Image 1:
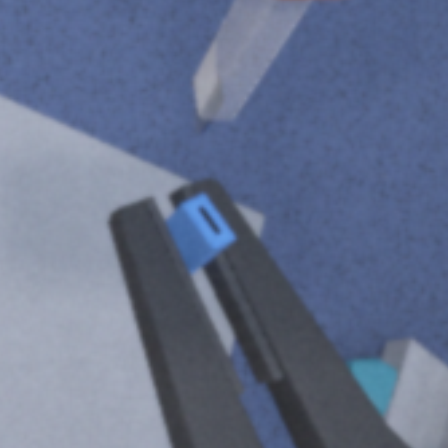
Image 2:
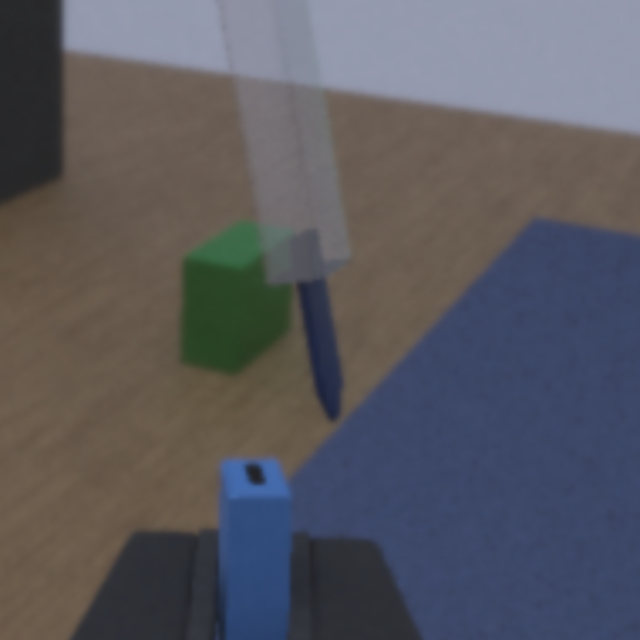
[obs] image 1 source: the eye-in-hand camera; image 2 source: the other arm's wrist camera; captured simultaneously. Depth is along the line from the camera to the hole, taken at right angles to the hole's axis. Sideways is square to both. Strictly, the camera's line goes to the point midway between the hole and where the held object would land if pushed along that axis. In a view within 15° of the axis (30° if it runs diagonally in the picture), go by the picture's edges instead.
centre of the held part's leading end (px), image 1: (196, 126)
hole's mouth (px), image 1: (209, 220)
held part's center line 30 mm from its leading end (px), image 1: (243, 46)
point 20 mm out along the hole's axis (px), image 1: (266, 167)
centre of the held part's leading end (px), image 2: (335, 418)
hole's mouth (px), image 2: (255, 474)
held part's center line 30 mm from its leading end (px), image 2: (271, 50)
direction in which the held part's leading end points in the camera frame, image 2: [0.17, 0.97, 0.18]
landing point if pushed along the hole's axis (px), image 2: (334, 422)
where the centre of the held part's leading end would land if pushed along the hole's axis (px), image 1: (195, 127)
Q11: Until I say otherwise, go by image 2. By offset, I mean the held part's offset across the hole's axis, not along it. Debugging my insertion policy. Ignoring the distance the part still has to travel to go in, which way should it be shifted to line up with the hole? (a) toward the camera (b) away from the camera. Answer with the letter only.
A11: a
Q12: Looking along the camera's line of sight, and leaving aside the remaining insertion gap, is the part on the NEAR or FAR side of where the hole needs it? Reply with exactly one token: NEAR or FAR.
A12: FAR
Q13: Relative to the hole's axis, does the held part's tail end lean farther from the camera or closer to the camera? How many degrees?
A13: closer, 1°
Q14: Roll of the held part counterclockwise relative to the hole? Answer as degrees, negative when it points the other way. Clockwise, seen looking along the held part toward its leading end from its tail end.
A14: -28
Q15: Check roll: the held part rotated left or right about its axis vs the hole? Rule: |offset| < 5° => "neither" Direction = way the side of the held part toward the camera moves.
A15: left
